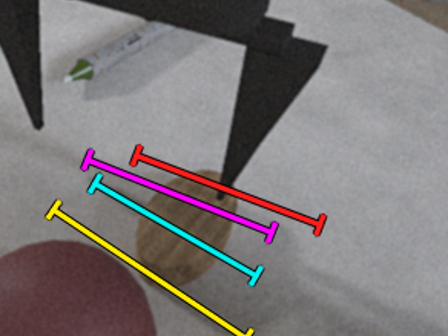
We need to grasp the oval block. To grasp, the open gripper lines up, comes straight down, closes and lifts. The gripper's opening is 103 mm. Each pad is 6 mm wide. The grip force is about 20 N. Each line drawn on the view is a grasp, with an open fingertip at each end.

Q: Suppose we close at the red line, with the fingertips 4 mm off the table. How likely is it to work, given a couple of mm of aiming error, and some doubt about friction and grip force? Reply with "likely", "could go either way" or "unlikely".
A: unlikely
